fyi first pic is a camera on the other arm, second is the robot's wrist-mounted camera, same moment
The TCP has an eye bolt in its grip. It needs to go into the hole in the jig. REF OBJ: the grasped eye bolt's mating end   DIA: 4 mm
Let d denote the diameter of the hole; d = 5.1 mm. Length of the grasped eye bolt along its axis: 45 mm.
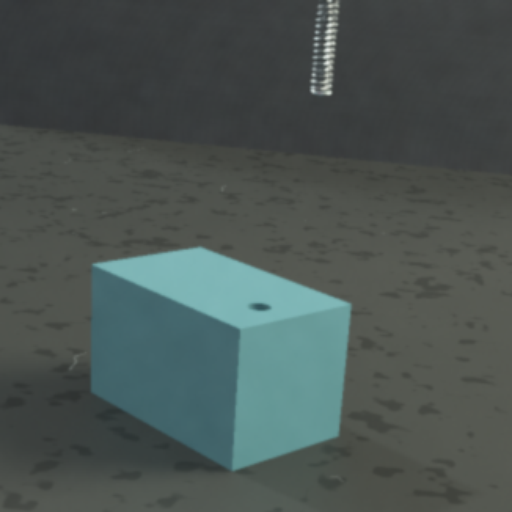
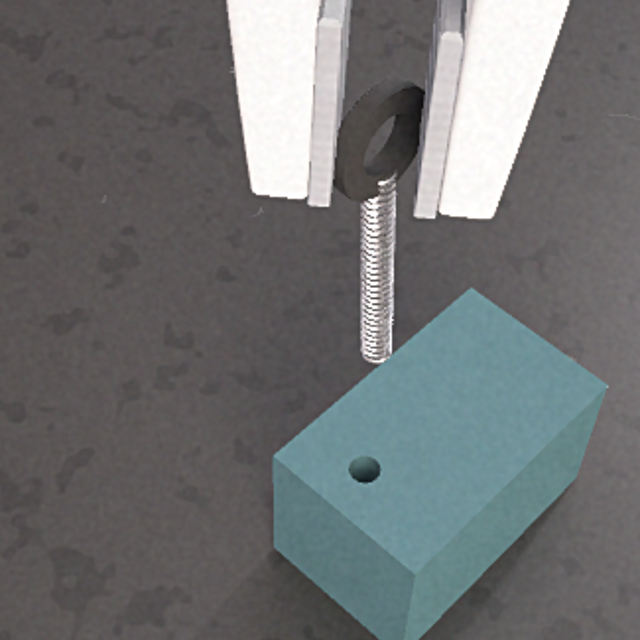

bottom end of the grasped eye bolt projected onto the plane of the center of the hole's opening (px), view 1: [303, 312]
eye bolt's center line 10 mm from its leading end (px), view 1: [325, 37]

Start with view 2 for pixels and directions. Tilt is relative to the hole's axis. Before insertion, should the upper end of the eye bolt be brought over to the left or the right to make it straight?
right

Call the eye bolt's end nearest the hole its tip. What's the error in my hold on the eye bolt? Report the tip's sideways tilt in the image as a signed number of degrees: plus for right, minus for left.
3°
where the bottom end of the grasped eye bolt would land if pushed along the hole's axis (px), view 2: [359, 518]
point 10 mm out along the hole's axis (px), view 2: [368, 434]
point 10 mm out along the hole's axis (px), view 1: [262, 258]
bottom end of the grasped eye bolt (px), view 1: [320, 93]

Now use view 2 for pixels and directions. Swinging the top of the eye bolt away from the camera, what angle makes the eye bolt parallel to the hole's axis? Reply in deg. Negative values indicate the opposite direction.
1
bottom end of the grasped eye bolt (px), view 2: [376, 352]

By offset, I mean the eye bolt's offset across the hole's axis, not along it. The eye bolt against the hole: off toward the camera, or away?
toward the camera

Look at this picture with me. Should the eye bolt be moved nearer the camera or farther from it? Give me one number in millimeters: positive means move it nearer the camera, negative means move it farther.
-9.0 mm
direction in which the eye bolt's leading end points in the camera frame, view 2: [-0.01, 0.60, 0.80]
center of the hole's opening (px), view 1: [259, 306]
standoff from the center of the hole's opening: 42.9 mm
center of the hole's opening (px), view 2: [364, 469]
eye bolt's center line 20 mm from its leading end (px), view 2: [377, 250]
